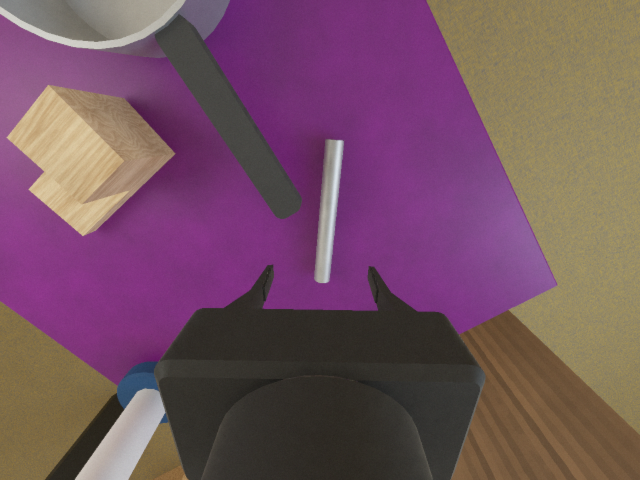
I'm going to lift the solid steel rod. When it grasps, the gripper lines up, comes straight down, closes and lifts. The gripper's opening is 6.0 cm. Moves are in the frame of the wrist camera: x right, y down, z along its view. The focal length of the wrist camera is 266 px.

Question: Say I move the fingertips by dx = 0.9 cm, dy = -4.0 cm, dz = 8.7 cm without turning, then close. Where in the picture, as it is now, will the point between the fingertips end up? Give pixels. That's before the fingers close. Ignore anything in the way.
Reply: [329, 218]

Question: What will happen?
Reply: It's held firmly, and lifts cleanly.

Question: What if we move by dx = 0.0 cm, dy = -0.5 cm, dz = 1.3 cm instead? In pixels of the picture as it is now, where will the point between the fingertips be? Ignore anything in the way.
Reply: [320, 261]

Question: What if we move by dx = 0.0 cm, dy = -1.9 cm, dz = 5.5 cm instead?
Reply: [320, 241]

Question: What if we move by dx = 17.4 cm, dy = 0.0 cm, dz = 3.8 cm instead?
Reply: [543, 265]

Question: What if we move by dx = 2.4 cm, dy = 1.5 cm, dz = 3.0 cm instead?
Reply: [352, 286]
